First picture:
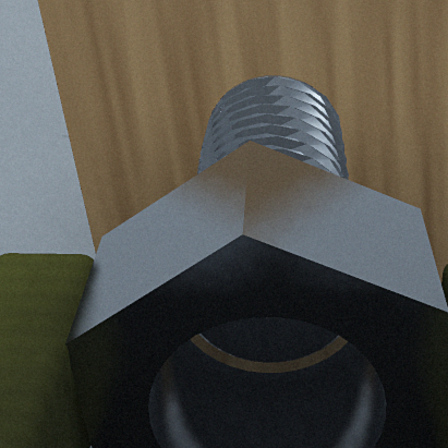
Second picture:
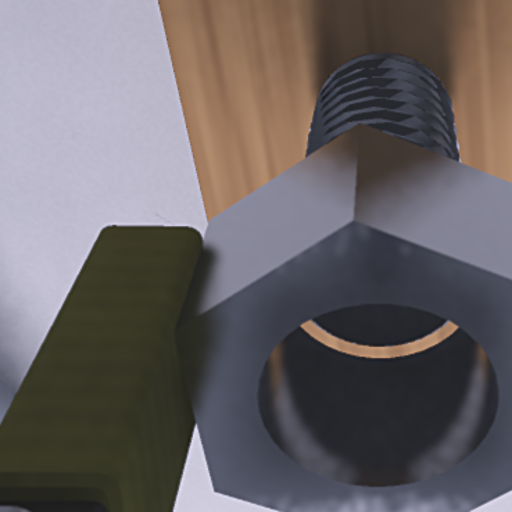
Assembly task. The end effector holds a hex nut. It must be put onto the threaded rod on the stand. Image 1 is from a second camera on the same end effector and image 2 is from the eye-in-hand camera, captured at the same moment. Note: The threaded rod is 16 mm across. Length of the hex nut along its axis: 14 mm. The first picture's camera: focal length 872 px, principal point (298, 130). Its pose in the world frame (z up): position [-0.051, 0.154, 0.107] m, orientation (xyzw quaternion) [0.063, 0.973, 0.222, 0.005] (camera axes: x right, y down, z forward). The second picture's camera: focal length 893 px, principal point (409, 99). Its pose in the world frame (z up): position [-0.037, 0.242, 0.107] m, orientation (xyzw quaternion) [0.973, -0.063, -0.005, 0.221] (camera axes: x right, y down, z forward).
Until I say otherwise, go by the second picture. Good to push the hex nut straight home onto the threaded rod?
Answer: Yes. It's lined up and straight, so guide it straight on.
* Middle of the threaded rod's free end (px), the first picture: (270, 294)
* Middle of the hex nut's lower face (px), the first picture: (270, 295)
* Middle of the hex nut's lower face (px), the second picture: (380, 279)
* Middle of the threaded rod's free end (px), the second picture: (380, 278)
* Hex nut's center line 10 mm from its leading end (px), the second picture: (379, 364)
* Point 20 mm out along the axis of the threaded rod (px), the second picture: (377, 473)
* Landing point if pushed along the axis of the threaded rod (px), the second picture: (380, 278)
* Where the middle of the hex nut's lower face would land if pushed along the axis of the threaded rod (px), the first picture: (270, 294)
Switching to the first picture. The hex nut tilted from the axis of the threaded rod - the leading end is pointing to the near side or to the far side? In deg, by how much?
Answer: 0.1° to the near side
